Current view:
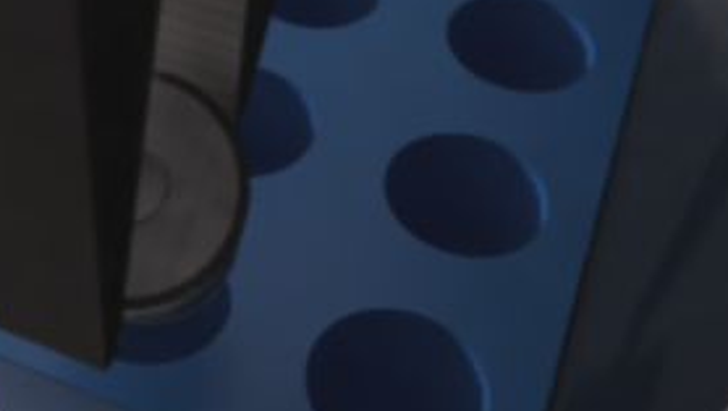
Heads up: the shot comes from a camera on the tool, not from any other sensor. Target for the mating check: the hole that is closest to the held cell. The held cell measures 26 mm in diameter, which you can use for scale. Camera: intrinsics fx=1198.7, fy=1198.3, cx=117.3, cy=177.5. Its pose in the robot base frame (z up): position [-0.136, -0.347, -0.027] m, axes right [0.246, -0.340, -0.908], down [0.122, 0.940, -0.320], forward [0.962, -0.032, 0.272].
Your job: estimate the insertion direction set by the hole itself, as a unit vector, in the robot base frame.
[0.82, 0.58, 0.00]
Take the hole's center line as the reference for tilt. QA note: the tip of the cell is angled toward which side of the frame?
Right
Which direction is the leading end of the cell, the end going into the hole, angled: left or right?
right
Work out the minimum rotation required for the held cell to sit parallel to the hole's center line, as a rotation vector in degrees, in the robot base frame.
[-5, 8, 30]
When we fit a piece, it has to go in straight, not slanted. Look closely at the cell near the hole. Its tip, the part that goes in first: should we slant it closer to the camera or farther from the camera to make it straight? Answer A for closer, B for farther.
A
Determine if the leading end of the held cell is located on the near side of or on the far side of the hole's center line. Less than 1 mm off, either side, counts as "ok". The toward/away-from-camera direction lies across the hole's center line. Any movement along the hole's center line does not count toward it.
ok
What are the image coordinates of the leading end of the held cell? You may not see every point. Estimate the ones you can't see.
[148, 235]
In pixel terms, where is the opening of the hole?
[147, 290]
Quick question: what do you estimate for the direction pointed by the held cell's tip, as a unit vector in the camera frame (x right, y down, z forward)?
[0.07, 0.15, 0.99]
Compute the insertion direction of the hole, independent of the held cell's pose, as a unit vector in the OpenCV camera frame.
[0.00, 0.64, 0.77]
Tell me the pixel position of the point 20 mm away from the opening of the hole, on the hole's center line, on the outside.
[149, 210]
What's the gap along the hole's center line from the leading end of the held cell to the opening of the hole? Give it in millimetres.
14.1 mm
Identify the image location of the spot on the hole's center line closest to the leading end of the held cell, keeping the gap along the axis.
[148, 235]
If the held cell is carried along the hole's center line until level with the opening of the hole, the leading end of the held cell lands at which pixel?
[147, 290]
